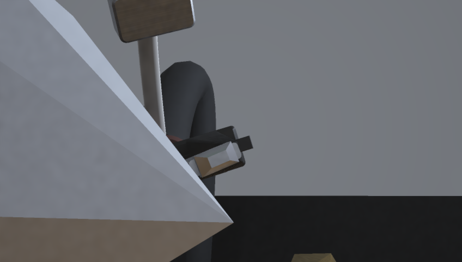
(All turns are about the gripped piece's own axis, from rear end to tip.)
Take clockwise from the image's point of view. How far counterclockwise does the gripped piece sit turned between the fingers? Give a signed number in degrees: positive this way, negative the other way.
5
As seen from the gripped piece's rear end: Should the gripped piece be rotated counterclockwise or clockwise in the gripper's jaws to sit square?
counterclockwise
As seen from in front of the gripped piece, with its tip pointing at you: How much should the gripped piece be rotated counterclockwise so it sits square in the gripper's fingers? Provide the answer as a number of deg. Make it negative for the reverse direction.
-5
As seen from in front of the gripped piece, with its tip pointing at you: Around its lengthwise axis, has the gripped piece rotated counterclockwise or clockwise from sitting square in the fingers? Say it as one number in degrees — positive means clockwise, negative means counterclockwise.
-5
